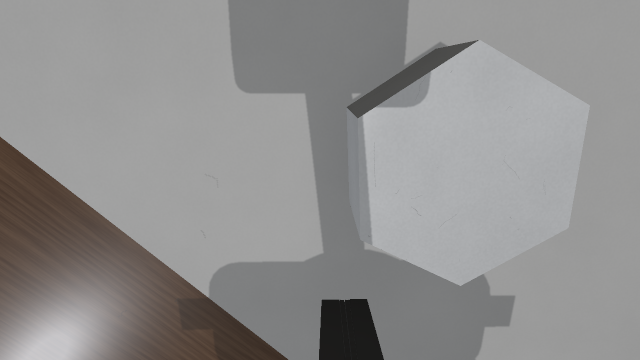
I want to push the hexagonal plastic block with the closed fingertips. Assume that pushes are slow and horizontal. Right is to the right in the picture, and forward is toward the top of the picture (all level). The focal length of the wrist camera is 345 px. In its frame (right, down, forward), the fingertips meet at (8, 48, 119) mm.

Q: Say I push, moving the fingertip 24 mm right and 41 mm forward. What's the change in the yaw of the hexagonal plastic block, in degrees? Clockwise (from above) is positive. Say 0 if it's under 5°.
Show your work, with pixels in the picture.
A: The push goes from (343, 320) to (422, 207).
In the picture, it goes mostly up.
The center of mass is at (447, 162). Projected to the push's height, it's at (452, 165).
The push's line passes through the center of mass.
Pushing up, through the center of mass, slides it with almost no turn.
Answer: 0
